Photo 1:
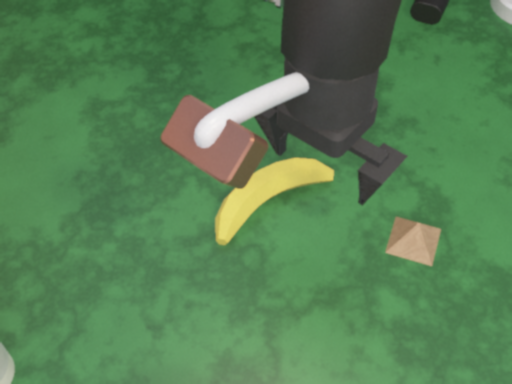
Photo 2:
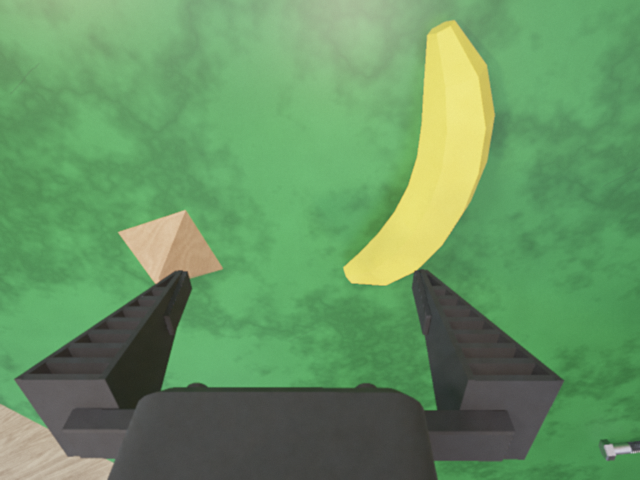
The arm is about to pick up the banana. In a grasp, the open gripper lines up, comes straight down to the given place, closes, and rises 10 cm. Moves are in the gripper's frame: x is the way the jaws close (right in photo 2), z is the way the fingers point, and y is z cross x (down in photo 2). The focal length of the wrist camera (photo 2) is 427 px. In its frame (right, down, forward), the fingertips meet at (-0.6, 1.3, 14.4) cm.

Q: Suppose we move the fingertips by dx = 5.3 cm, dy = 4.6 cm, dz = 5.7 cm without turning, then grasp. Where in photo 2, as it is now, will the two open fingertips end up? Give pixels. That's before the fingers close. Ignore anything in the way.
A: (342, 274) and (491, 273)

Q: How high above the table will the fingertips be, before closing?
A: 1.2 cm

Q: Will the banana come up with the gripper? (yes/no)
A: no

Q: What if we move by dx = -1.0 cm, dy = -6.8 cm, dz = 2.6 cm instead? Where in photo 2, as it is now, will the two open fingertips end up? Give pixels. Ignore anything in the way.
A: (135, 50) and (388, 45)

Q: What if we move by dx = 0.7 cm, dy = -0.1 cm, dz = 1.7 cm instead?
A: (221, 248) and (424, 247)
